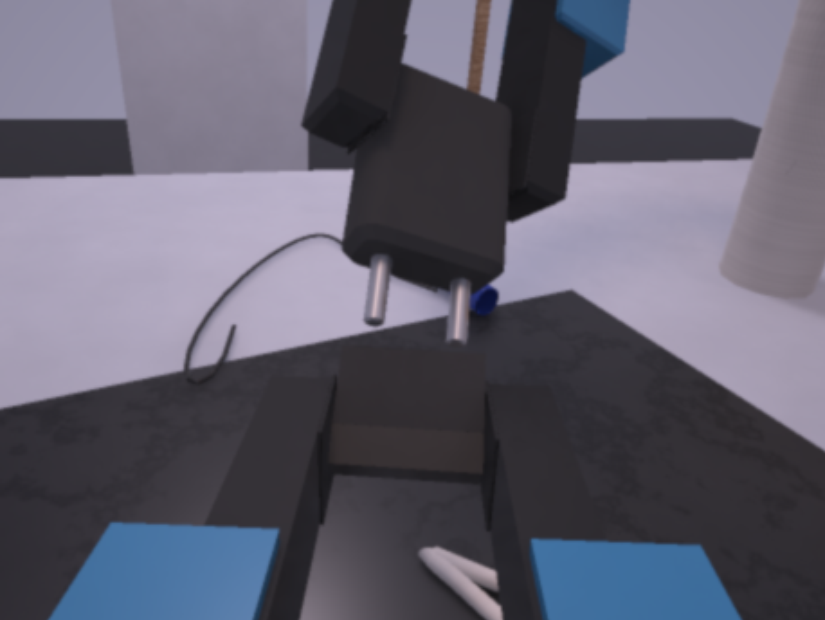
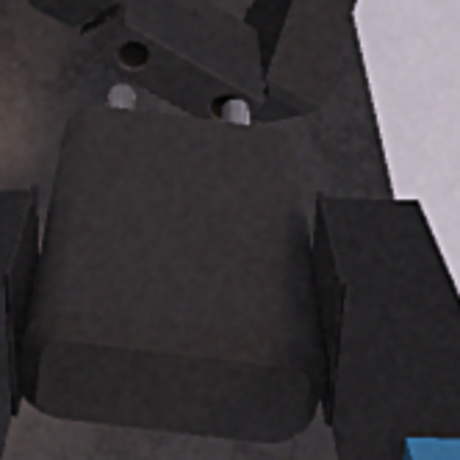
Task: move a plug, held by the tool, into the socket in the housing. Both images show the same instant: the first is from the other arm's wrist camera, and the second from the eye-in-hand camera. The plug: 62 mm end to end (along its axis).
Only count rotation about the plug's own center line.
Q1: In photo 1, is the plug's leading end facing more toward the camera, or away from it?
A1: Toward
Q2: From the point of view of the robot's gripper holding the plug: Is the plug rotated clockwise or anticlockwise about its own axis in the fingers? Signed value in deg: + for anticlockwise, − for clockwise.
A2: -7
